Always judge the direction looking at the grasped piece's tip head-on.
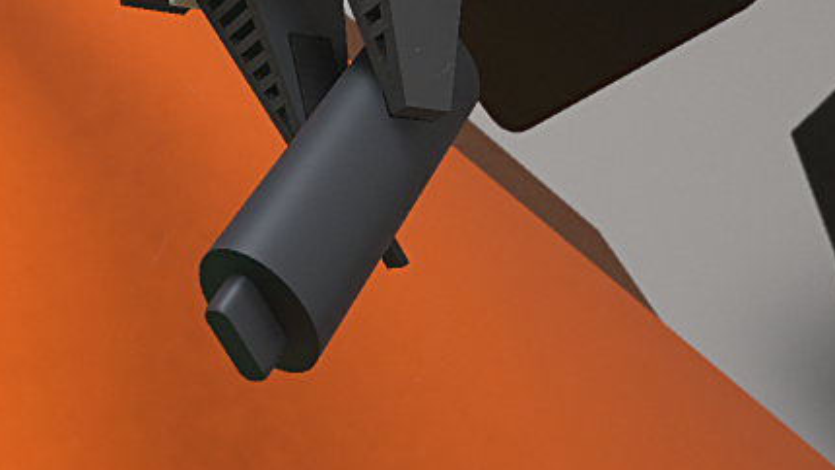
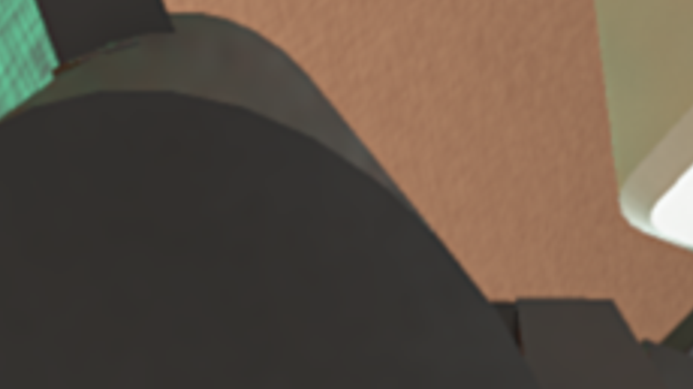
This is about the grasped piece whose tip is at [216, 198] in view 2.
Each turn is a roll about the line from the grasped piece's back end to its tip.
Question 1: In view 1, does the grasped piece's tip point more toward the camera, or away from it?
toward
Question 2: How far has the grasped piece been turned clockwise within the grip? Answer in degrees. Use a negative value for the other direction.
20
